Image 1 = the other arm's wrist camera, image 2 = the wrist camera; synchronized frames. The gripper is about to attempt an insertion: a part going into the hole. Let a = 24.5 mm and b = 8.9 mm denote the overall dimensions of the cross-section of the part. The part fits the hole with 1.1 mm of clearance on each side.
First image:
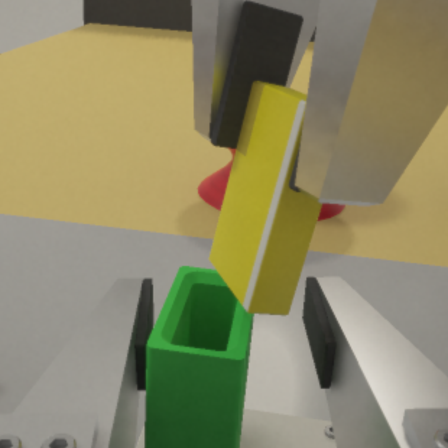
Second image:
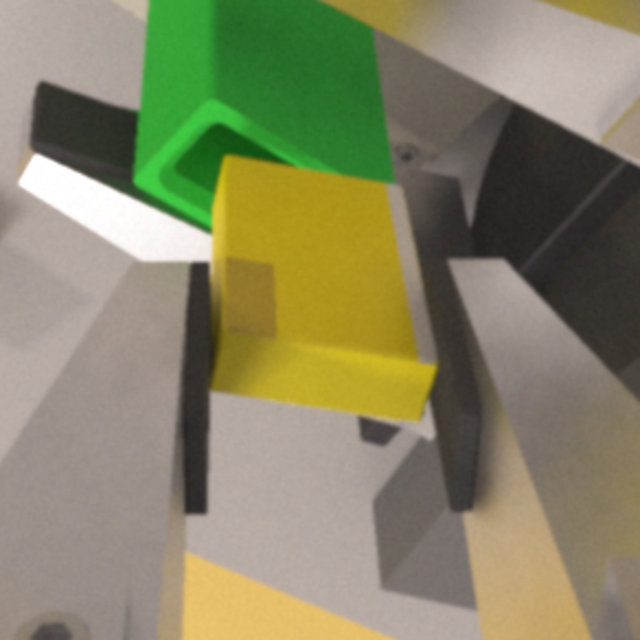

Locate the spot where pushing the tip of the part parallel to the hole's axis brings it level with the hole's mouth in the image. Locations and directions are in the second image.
(305, 167)
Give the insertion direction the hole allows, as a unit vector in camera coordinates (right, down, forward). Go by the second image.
[-0.03, -0.63, 0.77]
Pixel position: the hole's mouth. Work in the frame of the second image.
(268, 197)
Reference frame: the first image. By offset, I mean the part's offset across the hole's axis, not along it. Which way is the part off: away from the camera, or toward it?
toward
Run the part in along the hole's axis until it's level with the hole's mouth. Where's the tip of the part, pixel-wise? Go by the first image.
(242, 313)
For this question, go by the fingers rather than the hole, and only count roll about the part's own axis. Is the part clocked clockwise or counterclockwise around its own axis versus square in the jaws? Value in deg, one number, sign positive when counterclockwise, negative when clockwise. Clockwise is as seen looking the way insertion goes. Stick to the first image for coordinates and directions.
-12
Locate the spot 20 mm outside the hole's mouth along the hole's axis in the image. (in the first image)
(214, 220)
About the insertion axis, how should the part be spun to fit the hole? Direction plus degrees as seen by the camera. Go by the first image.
CW 26°
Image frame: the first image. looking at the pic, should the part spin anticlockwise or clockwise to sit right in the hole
clockwise
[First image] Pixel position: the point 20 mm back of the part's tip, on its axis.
(270, 195)
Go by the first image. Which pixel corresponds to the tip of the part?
(245, 286)
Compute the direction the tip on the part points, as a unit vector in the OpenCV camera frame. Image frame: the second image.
[-0.03, -0.47, 0.88]
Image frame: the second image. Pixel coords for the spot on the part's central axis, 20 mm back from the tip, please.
(314, 279)
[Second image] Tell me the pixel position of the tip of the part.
(307, 197)
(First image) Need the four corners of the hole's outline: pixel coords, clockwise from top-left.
(193, 274), (240, 280), (226, 346), (169, 338)
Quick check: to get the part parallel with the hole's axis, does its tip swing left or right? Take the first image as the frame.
Right
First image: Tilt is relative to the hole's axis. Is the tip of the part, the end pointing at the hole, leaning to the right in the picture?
No
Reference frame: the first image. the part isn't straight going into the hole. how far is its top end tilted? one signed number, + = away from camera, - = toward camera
+6°
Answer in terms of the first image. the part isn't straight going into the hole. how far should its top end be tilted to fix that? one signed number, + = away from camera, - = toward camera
-6°
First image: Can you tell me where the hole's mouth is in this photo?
(208, 306)
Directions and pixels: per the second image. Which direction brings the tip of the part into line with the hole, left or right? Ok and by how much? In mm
Left, 5 mm
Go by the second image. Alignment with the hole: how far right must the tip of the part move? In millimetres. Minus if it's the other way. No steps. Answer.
-5
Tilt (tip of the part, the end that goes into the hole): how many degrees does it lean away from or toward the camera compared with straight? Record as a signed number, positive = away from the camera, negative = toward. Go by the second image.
11°
